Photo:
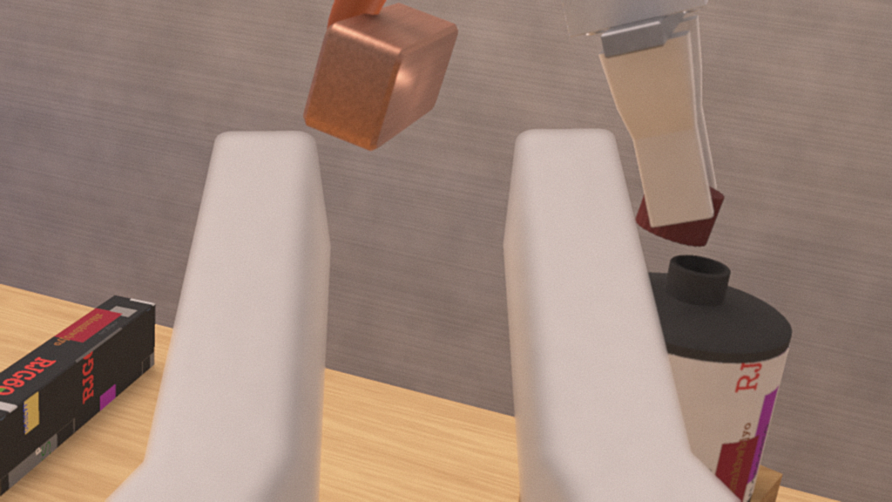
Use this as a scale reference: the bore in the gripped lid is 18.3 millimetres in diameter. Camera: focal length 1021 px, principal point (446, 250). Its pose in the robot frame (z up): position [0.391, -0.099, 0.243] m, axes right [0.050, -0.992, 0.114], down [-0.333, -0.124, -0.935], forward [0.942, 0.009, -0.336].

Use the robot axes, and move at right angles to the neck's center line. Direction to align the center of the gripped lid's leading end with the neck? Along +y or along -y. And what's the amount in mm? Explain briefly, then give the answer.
Move right ≈ 10.3 mm, along [-0.23, -0.97, 0.00]
Move farther from the camera ≈ -9.9 mm, along [0.97, -0.23, 0.00]
y: 10.3 × -0.97 + -9.9 × -0.23 = -7.7 mm
Answer: -y, 7.7 mm
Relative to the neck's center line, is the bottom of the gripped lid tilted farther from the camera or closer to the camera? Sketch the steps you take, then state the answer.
If it were straight, the gripped lid would be seen about 73° from end-on
It's seen about 77° from end-on
Its rear end leans 77 - 73 = 4° farther from the camera, so its bottom points closer to the camera
Answer: closer
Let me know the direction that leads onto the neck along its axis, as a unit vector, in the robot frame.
[0.00, 0.00, -1.00]
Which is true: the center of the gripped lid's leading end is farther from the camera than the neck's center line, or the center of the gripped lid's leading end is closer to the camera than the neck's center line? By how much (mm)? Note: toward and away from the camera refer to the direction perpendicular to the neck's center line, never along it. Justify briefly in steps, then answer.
Bottom at (670, 231), neck at (700, 265)
Gap along the axis ≈ 5.1 mm
Pushed straight on, it lands at (667, 247)
Its miss has a component of 10.4 px farther from the camera
Scale that way ≈ 1.05 px/mm
Offset = 10.4 / 1.05 = 9.9 mm
Answer: farther, 9.9 mm
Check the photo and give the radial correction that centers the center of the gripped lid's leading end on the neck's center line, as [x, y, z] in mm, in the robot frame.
[-12.0, -7.8, 0.0]
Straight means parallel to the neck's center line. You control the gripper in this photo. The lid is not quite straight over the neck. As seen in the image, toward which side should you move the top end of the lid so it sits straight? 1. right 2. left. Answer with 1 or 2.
2
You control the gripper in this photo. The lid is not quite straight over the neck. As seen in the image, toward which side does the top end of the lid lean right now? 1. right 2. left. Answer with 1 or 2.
1
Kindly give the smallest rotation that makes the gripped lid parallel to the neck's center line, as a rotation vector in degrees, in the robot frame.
[-9, -1, 0]
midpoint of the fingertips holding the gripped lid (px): (685, 205)
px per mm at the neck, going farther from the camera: 1.1
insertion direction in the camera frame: [-0.11, 0.93, 0.34]
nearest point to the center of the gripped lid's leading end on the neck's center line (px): (704, 248)
